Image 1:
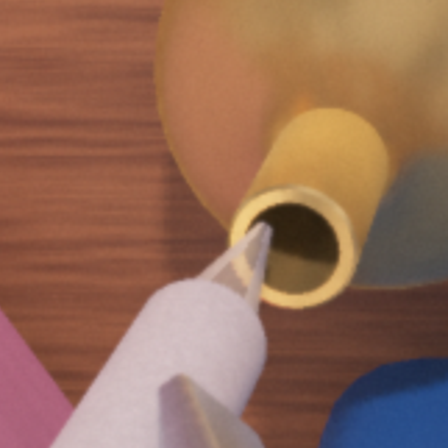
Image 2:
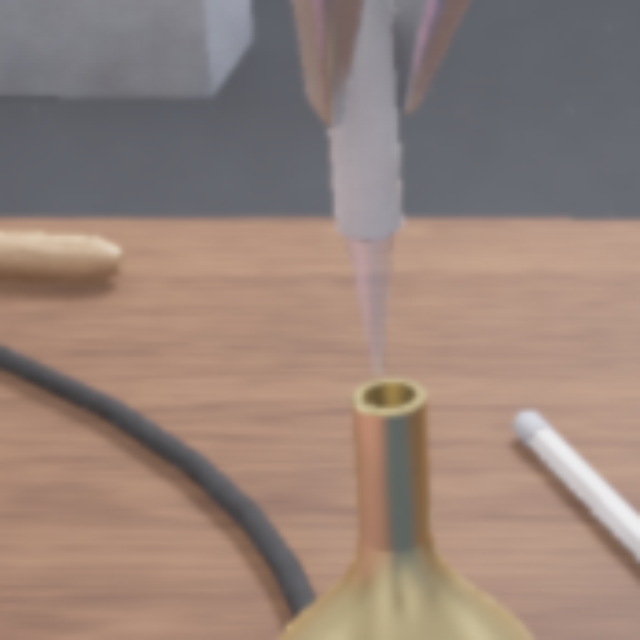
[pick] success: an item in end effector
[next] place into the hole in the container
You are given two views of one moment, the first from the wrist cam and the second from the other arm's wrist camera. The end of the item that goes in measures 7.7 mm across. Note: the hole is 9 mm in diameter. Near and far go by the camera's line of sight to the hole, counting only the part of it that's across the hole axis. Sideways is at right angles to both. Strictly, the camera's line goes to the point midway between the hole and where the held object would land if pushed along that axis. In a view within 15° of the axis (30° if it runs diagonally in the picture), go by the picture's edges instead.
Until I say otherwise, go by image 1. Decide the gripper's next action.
Move the item 3 mm right and 1 mm farther from the camera. Then guide it straight in.
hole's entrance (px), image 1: [291, 248]
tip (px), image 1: [262, 231]
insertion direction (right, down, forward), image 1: [0.25, -0.21, 0.95]
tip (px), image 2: [378, 373]
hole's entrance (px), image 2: [389, 395]
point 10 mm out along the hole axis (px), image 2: [387, 339]
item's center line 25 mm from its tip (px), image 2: [369, 230]
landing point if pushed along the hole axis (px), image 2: [378, 387]
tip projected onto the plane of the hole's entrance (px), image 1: [267, 221]

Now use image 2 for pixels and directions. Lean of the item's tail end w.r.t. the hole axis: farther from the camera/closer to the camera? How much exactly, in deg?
0°

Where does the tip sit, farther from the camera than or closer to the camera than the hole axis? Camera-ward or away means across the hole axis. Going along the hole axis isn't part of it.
farther

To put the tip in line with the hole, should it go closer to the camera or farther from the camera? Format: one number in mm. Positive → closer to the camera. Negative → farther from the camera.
3
